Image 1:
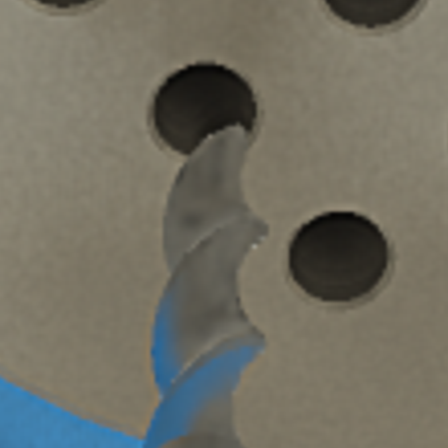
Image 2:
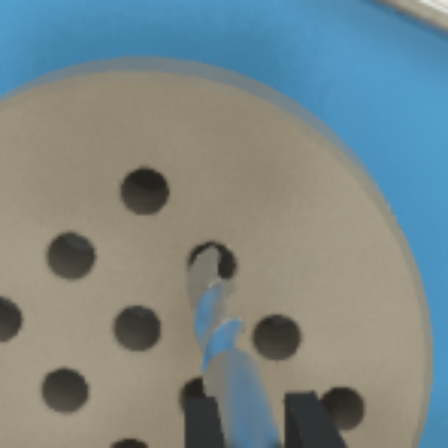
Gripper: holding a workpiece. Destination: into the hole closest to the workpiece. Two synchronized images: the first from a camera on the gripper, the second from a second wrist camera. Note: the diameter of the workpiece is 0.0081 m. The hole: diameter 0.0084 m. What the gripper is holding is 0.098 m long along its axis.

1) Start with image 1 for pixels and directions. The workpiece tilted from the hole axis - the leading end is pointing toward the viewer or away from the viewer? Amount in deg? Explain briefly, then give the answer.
If it were straight, the workpiece would be seen about 24° from end-on
It's seen about 21° from end-on
Its tail end leans 24 - 21 = 3° toward the viewer, so its leading end points away from the viewer
Answer: away, 3°
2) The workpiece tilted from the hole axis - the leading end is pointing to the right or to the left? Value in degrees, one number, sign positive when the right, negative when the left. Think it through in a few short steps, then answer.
Leading end at (219, 168)
30 mm back along its center line: (211, 326)
If it were straight, that would be at (247, 343)
The difference has a component of 33.4 px to the left
At about 14.38 px/mm, that's 33.4 / 14.38 = 2.3 mm
Its tail end leans asin(2.3 / 30) = 4° that way, so its leading end points to the right
Answer: 4
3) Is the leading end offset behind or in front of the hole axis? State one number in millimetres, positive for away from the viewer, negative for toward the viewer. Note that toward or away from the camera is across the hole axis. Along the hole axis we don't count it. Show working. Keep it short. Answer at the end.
Image 1: leading end at (219, 168), hole at (205, 114)
Image 2: leading end at (206, 268), hole at (211, 266)
Let g be the gap along the axis, d the offset away from image 1's camera, and s the offset to the right in image 1
s ≈ 0.5 mm
In image 1 it looks 4.4 mm out along the axis: 0.39 g + 0.92 d = 4.4
In image 2 it looks 0.4 mm out along the axis: 0.23 g - 0.94 d + 0.24 s = 0.4
Solving: g = 7.6 mm, d = 1.6 mm
Answer: 1.6
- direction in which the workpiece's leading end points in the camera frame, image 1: [0.00, -0.38, 0.93]
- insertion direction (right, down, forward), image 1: [-0.08, -0.42, 0.90]
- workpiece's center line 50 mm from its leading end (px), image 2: (229, 366)
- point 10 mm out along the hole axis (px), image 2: (210, 280)
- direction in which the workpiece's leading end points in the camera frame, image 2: [-0.05, -0.25, 0.97]
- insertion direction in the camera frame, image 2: [0.04, -0.21, 0.98]
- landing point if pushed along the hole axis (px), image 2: (207, 258)
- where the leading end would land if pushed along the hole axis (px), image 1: (213, 130)
